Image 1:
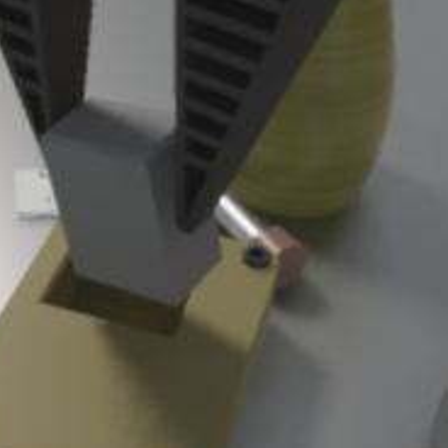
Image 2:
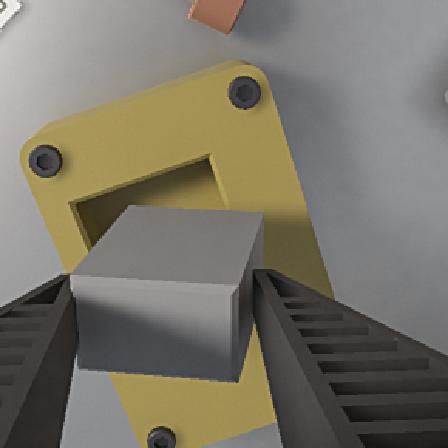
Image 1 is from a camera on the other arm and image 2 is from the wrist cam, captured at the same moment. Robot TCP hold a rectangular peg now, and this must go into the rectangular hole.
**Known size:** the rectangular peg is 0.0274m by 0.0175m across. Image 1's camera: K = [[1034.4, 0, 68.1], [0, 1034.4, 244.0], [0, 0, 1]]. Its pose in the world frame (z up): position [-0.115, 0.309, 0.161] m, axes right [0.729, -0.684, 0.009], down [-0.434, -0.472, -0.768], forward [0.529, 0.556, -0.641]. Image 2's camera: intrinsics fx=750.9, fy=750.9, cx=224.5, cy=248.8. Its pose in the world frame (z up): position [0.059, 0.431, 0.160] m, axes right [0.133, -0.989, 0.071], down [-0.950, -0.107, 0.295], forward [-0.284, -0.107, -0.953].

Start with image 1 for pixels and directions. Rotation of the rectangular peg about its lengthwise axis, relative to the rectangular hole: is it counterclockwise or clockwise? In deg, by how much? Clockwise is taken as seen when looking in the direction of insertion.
18° clockwise
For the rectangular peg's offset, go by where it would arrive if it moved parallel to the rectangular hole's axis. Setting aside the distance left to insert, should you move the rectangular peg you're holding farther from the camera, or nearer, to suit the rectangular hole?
Farther
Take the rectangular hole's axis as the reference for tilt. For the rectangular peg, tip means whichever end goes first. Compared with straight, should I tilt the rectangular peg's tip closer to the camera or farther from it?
Farther from the camera.
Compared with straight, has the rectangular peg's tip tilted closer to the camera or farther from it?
Closer to the camera.
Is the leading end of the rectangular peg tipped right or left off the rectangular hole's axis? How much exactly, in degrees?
14° right
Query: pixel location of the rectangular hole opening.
(121, 288)
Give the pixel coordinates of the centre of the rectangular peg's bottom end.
(149, 270)
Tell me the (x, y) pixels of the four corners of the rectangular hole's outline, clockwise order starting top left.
(74, 245), (197, 276), (172, 335), (42, 300)
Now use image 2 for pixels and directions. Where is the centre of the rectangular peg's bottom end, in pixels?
(197, 247)
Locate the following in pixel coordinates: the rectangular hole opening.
(157, 225)
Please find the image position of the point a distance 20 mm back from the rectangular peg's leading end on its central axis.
(176, 288)
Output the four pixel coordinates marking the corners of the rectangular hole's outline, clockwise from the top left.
(73, 204), (208, 158), (238, 246), (108, 290)
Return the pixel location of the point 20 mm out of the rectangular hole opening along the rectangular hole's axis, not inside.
(156, 253)
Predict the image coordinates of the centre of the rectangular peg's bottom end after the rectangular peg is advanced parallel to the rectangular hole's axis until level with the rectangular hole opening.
(195, 232)
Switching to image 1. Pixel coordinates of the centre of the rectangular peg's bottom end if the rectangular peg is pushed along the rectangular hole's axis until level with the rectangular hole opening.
(146, 307)
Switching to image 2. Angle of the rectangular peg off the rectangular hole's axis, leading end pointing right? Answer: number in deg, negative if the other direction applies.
13
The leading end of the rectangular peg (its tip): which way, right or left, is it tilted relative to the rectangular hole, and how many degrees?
Right, 13°
